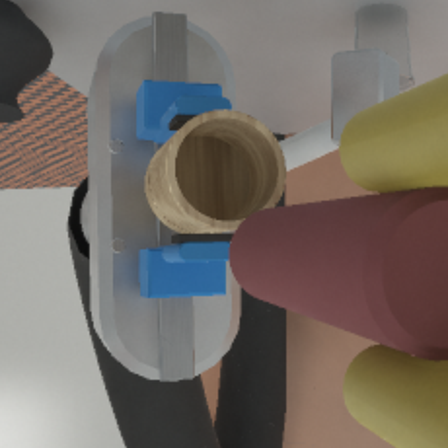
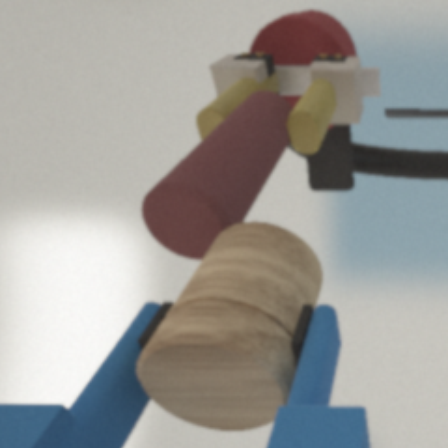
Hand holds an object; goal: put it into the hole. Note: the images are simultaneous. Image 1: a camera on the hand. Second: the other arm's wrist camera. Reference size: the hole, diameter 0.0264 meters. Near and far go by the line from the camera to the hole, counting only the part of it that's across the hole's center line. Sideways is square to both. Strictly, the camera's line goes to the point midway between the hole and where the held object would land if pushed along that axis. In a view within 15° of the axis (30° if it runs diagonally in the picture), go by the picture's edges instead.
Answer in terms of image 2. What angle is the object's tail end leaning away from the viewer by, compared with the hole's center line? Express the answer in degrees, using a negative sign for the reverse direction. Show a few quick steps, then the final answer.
Tip at (185, 227)
50 mm back along its center line: (236, 162)
If it were straight, that would be at (239, 156)
The difference has a component of 6.7 px away from the viewer
At about 2.43 px/mm, that's 6.7 / 2.43 = 2.8 mm
Its tail end leans asin(2.8 / 50) = 3° that way, so its tip points toward the viewer
Answer: 3
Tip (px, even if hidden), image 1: (274, 254)
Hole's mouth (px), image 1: (227, 169)
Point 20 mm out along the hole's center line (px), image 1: (245, 160)
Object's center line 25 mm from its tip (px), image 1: (298, 257)
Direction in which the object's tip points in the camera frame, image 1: [-0.36, 0.00, 0.93]
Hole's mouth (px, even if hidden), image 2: (268, 269)
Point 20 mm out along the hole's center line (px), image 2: (284, 233)
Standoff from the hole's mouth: 5.0 mm
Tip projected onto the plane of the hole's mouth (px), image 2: (178, 236)
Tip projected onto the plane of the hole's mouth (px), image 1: (269, 254)
